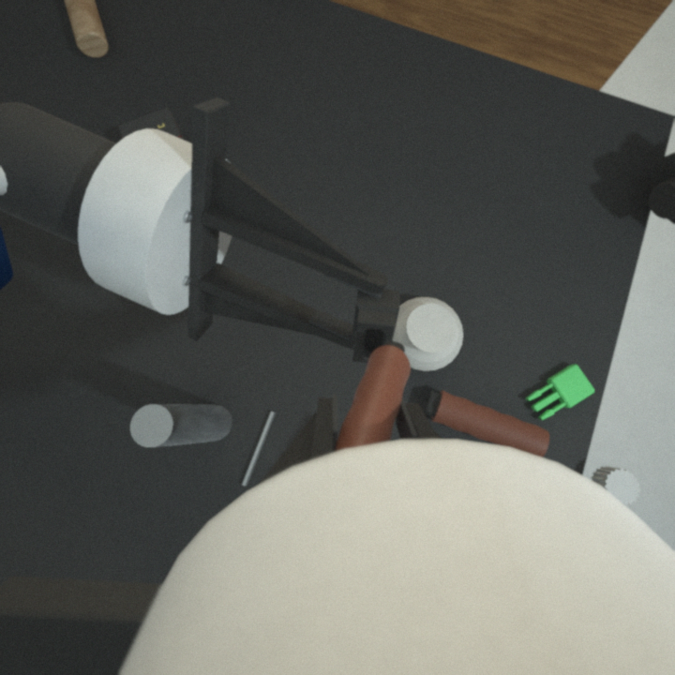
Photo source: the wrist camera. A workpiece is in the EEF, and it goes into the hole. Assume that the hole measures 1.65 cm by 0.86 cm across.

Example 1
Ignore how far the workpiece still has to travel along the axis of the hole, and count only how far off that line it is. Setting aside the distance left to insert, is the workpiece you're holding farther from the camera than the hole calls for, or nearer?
Nearer

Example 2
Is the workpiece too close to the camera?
Yes.

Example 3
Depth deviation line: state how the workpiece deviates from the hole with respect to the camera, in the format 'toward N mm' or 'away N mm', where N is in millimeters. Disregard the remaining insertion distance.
toward 3.6 mm

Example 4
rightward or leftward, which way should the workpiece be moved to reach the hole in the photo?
leftward

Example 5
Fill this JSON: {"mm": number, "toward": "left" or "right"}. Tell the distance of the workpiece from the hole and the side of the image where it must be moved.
{"mm": 8.0, "toward": "left"}

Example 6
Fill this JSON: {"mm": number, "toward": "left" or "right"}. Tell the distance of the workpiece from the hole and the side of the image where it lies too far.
{"mm": 8.0, "toward": "right"}

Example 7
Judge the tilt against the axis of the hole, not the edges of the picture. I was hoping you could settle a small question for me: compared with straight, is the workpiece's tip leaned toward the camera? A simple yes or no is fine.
No

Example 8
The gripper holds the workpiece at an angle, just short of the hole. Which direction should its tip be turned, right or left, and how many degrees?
Left, 12 degrees

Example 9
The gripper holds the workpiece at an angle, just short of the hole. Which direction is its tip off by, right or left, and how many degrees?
Right, 12 degrees

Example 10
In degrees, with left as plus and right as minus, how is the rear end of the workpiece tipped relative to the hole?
+12°
